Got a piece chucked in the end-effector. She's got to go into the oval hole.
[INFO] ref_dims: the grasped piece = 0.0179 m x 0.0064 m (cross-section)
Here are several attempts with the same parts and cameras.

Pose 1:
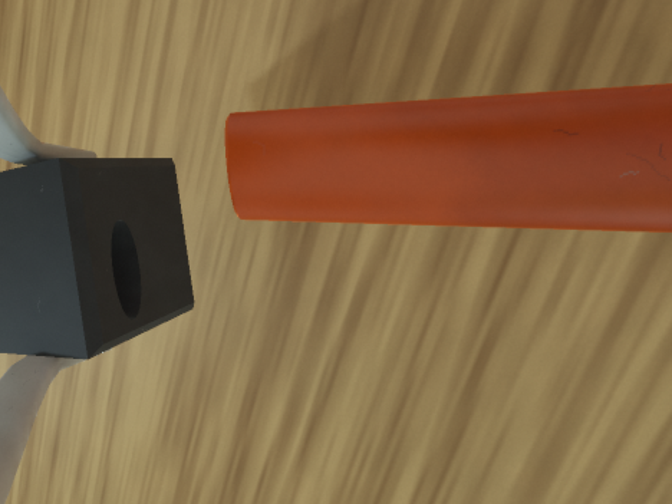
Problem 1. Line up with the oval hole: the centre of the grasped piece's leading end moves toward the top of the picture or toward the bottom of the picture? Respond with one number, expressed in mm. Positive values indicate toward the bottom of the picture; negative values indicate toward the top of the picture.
15.4

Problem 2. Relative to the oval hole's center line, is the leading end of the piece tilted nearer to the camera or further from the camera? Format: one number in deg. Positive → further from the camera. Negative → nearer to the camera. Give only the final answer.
-8
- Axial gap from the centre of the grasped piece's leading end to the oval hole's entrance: 25.0 mm

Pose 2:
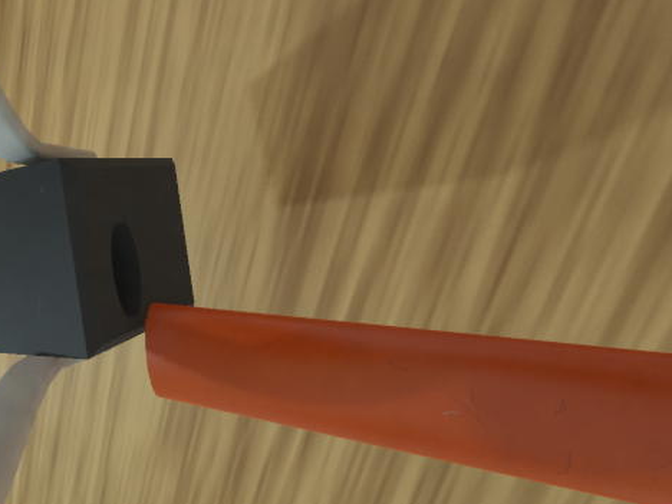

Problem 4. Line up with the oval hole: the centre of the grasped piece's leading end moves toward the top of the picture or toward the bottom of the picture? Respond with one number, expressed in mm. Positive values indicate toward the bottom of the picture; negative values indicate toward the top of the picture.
-14.8

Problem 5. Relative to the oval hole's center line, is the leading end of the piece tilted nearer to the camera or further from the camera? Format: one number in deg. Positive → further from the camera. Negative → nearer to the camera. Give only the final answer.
-1
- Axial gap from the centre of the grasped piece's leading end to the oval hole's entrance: 3.3 mm

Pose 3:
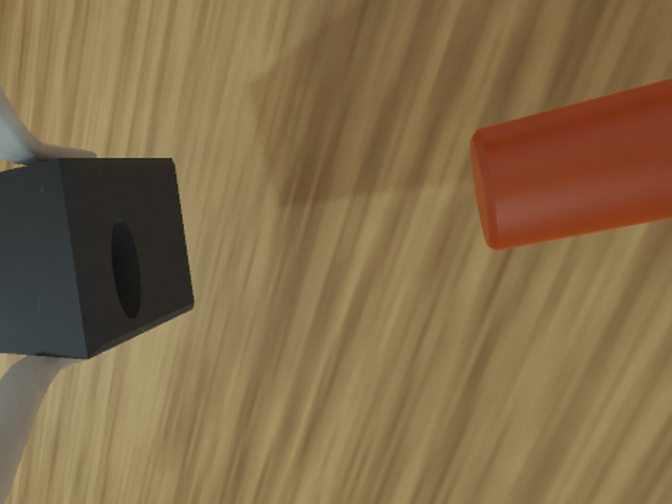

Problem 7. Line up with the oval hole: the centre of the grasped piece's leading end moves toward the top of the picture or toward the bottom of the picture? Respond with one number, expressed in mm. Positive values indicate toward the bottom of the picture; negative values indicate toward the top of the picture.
6.7

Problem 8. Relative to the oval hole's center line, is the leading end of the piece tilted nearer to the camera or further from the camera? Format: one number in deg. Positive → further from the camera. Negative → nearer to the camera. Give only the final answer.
-12
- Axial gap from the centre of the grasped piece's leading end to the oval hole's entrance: 59.4 mm

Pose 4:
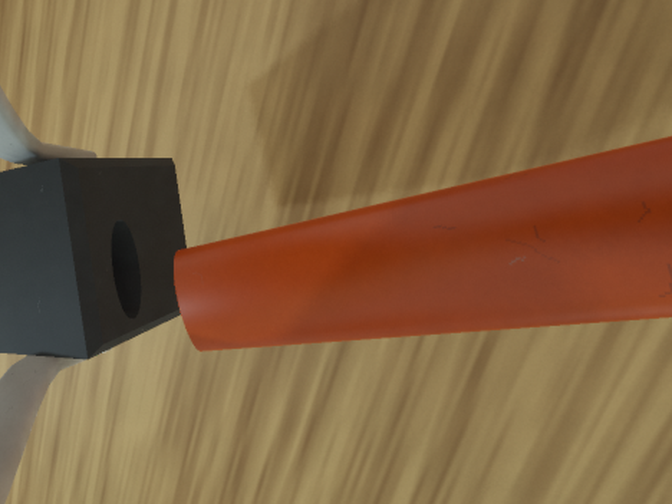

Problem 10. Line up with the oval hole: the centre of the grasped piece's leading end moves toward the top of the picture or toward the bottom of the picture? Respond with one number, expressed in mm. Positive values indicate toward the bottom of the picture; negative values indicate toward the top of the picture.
-6.0

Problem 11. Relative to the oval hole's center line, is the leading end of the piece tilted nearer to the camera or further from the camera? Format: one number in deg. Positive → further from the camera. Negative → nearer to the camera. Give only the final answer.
4
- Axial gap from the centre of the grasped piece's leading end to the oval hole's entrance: 12.9 mm

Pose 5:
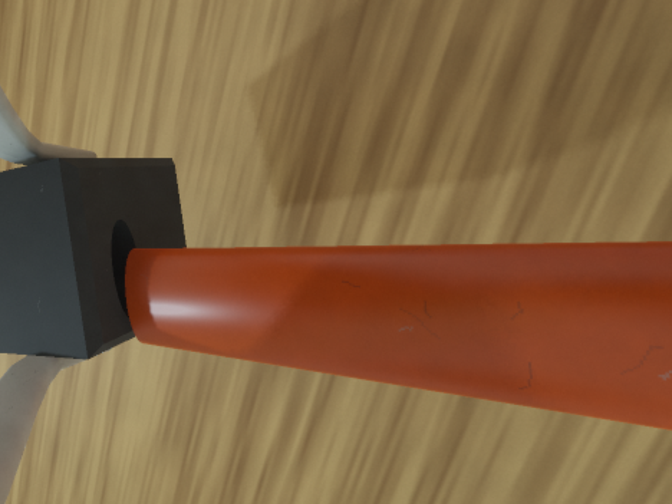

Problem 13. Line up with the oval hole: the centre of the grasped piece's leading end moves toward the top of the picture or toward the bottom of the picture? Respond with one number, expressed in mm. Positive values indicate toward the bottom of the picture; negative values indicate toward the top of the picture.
-5.0

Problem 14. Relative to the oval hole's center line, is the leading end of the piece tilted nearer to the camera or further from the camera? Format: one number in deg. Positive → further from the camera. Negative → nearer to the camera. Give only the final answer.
7
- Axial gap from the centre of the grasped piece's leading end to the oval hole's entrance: 1.3 mm

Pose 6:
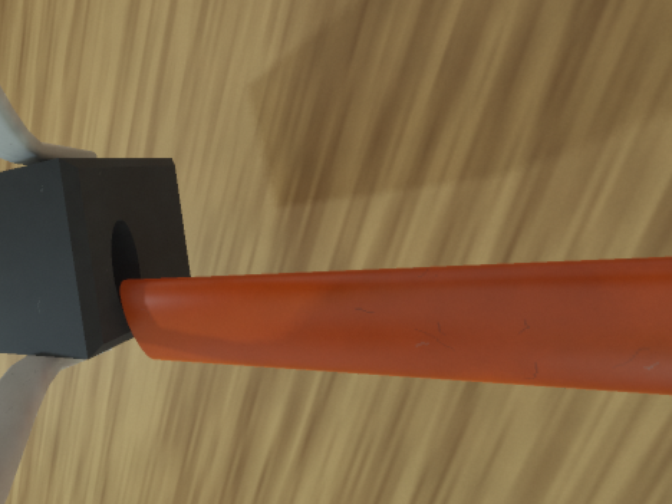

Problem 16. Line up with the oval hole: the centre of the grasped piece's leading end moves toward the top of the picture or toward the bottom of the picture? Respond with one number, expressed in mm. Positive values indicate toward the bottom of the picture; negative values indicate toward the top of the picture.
-9.6

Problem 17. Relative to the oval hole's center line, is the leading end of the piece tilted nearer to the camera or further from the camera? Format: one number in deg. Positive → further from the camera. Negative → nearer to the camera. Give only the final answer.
0
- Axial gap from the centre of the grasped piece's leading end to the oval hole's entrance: 0.8 mm
